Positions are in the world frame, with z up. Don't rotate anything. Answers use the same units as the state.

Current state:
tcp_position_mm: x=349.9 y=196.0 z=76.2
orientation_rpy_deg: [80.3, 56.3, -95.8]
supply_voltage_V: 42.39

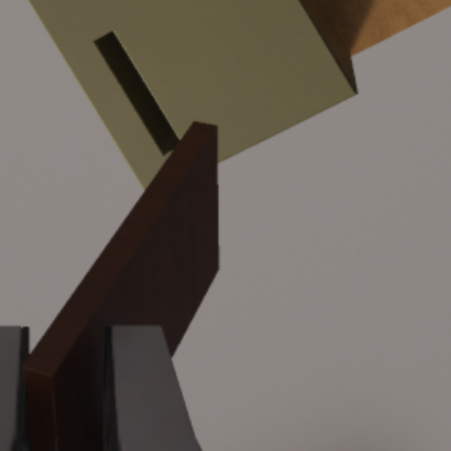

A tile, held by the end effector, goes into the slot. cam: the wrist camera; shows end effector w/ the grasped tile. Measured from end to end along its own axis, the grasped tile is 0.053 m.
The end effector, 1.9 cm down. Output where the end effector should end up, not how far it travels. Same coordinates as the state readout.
x=349.9 y=196.0 z=57.2
